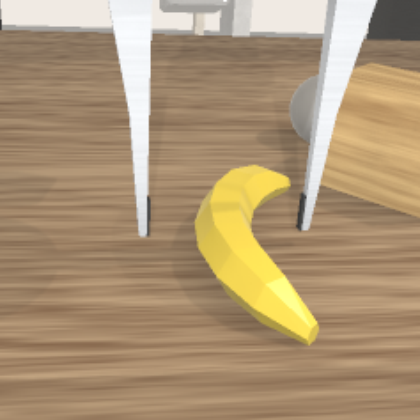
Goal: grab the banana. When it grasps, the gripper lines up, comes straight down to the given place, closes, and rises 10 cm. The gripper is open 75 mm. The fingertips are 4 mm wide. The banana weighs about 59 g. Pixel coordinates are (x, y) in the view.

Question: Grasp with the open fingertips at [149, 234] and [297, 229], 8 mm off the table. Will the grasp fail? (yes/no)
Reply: no
